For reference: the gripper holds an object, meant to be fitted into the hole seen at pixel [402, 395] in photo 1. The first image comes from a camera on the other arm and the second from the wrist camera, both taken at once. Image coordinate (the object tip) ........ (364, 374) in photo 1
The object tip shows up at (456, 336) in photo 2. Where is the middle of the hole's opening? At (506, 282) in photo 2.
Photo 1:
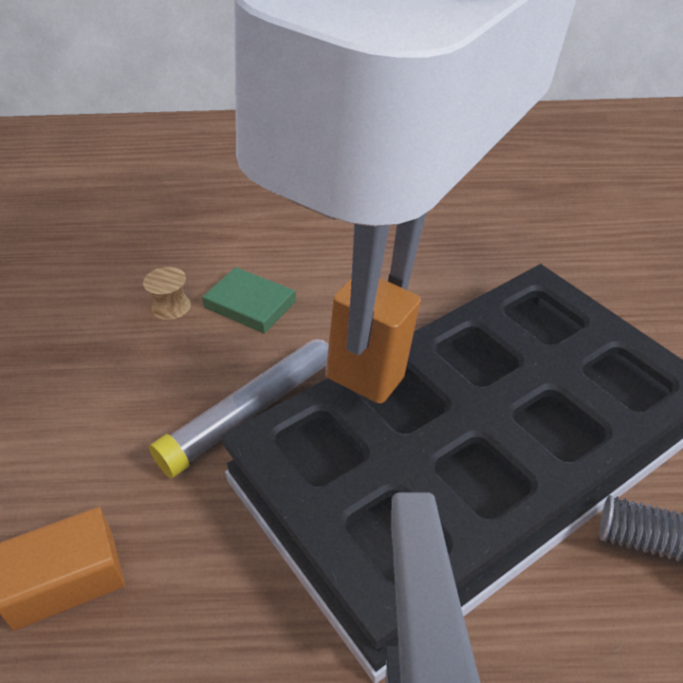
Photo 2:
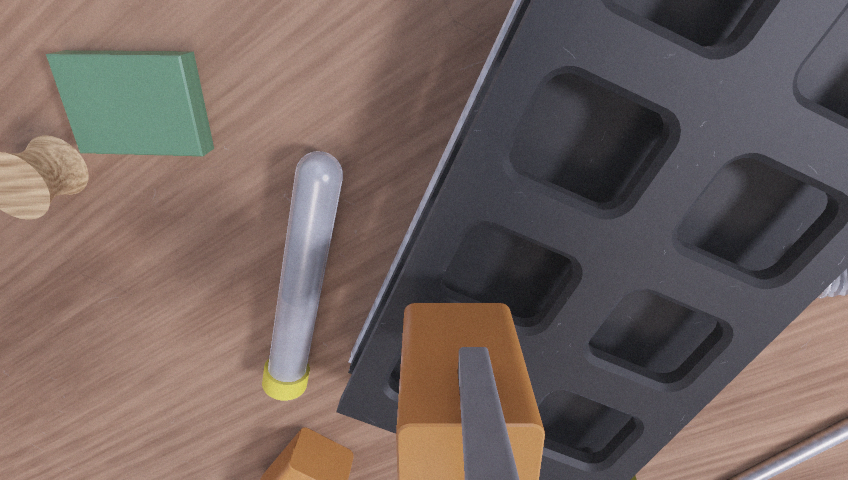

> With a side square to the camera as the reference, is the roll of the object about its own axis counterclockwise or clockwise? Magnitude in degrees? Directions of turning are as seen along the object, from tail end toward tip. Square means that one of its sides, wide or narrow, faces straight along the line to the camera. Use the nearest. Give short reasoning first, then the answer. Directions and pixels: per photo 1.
Across its tip, its midline runs from (337, 361) to (393, 389)
Square to the camera, that would run from (332, 369) to (397, 380)
So it's rolled about 23° clockwise
Final answer: clockwise, 23°

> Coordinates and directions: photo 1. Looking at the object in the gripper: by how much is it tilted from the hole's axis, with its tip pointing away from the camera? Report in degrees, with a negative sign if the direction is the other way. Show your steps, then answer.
Tip at (364, 374)
30 mm back along its center line: (373, 324)
If it were straight, that would be at (365, 325)
The difference has a component of 1.0 px away from the camera
At about 1.68 px/mm, that's 1.0 / 1.68 = 0.6 mm
Its tail end leans asin(0.6 / 30) = 1° that way, so its tip points towards the camera
Final answer: -1

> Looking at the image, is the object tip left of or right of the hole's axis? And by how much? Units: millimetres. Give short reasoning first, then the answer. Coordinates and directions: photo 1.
Tip at (364, 374), hole at (402, 395)
Gap along the axis ≈ 15.0 mm
Pushed straight in, it lands at (364, 397)
Its miss has a component of 37.9 px left
Scale that way ≈ 2.21 px/mm
Offset = 37.9 / 2.21 = 17.1 mm
Final answer: left, 17.1 mm

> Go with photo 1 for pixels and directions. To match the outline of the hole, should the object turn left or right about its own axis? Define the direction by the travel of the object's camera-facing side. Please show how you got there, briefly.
Across its tip, its midline runs from (337, 361) to (393, 389)
Matched to the hole, that would run from (345, 355) to (384, 395)
So it's rolled about 23° right
Final answer: left

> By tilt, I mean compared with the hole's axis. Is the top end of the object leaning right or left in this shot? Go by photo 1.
Right.

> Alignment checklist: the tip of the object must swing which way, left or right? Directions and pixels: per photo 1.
right

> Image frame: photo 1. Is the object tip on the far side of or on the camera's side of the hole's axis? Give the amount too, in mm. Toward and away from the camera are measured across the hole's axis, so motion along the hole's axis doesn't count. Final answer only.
camera's side, 1.8 mm

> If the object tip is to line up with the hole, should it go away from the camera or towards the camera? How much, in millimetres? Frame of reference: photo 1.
away, 1.8 mm
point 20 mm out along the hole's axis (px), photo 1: (404, 365)
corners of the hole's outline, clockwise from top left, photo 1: (354, 386), (402, 359), (452, 405), (402, 435)
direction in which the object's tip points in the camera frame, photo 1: [-0.09, 0.72, 0.69]
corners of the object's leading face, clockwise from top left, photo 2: (405, 303), (508, 303), (503, 367), (406, 367)
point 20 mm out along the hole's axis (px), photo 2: (510, 323)
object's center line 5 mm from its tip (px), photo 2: (457, 347)
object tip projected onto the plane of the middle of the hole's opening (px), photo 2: (457, 305)
